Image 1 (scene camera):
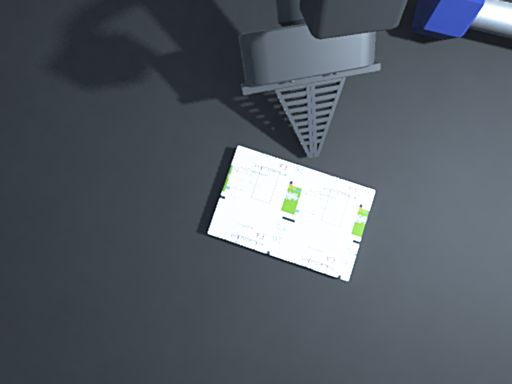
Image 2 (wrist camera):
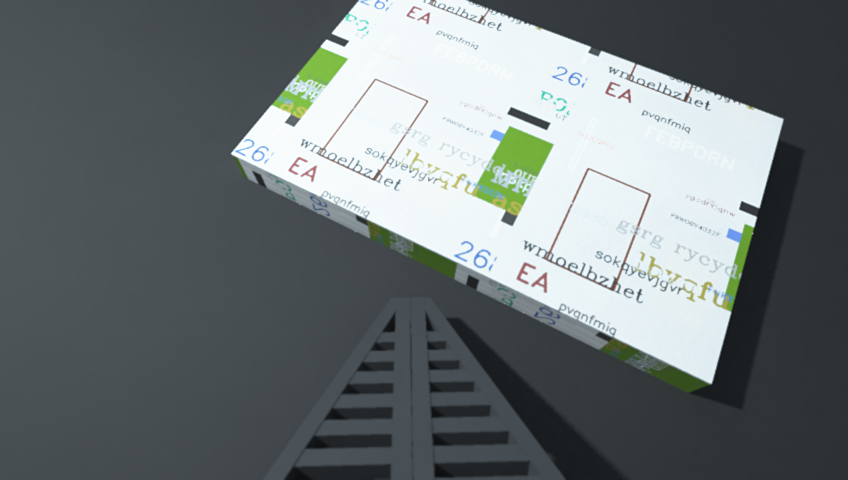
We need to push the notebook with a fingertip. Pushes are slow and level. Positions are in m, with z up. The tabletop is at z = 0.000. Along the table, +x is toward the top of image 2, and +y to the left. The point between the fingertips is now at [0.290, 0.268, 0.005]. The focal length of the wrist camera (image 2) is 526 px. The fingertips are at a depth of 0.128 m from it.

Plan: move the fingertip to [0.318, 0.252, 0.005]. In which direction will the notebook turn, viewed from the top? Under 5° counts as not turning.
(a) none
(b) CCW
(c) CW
a

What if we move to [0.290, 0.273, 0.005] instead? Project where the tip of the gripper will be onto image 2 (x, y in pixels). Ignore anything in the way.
[390, 308]

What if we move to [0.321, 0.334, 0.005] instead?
[163, 195]

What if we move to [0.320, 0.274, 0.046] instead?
[378, 98]

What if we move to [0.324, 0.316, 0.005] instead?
[234, 187]
